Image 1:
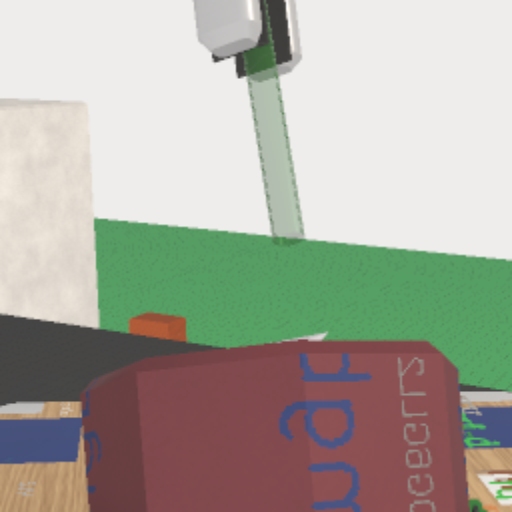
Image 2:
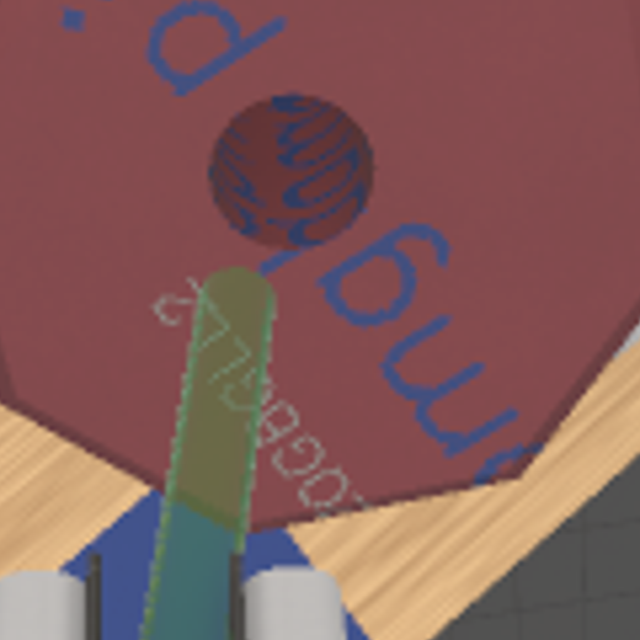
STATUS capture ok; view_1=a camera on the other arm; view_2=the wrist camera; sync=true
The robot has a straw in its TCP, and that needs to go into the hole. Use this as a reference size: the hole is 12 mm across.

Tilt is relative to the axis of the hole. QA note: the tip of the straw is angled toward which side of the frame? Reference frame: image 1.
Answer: Right
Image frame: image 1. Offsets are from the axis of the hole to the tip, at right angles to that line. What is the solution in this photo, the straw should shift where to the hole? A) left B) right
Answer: A
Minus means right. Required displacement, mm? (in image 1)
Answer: 1.1 mm
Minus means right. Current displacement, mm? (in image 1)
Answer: -1.1 mm
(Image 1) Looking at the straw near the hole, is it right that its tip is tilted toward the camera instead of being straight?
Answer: Yes
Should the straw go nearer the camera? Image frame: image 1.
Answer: Yes
